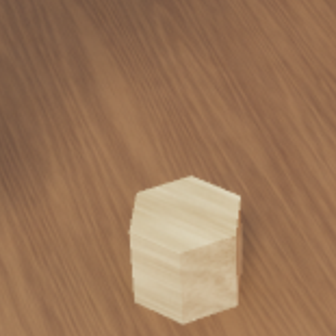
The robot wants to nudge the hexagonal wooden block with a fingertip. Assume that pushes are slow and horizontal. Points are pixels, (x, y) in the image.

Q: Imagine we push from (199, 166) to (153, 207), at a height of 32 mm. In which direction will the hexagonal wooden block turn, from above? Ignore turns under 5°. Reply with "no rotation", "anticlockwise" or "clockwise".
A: anticlockwise
